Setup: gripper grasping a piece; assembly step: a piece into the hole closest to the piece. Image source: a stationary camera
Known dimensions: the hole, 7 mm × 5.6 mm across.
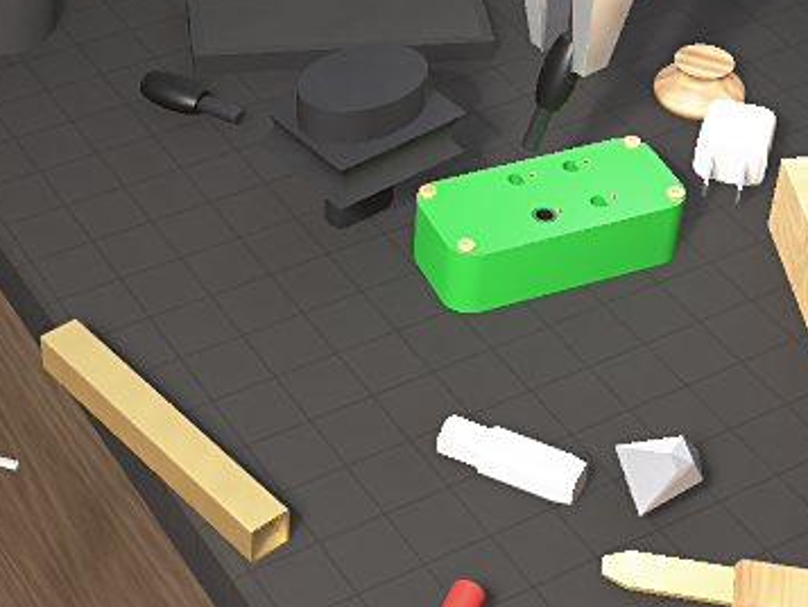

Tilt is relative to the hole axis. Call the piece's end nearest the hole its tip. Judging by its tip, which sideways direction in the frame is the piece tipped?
Left
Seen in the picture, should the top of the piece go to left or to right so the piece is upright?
left
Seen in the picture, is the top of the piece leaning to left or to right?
right
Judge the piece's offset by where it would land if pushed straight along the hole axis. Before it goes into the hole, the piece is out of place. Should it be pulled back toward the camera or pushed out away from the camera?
Pulled back
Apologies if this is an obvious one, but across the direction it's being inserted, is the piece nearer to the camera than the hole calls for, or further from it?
further
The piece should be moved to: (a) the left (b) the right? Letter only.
a
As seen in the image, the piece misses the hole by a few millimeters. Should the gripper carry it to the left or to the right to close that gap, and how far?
To the left, 3.6 mm
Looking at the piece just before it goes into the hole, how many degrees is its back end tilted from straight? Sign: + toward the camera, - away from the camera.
-13°
